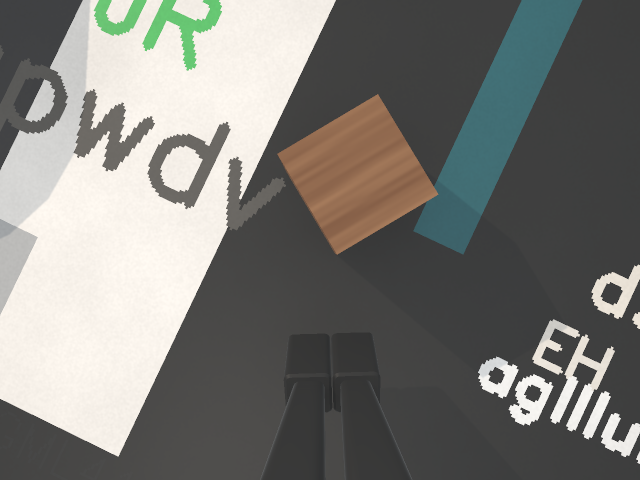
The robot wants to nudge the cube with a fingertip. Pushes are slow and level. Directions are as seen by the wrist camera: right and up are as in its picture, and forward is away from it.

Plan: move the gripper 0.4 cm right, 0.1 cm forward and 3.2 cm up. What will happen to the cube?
It slides, and turns clockwise by about 10° (seen from above).

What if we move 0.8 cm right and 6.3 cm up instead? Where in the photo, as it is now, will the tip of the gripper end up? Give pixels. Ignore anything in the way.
[365, 68]
